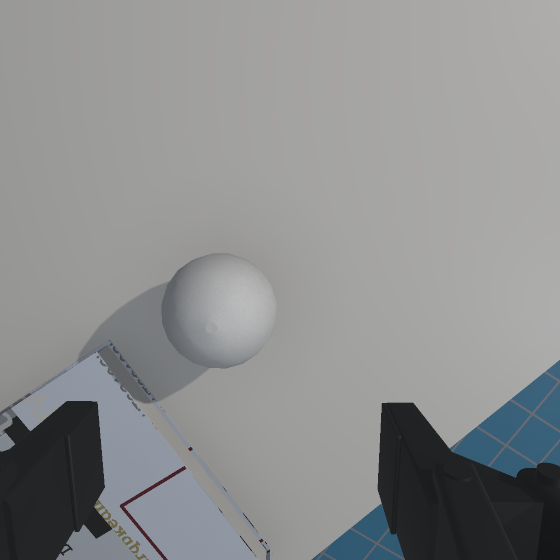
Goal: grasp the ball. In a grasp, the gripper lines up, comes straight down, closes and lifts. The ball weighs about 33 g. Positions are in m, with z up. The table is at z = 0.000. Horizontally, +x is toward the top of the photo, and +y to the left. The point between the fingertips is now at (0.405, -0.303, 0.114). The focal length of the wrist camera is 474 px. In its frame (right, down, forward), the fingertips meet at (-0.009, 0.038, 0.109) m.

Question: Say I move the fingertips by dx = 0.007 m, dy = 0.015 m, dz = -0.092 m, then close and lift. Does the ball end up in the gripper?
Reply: Yes.
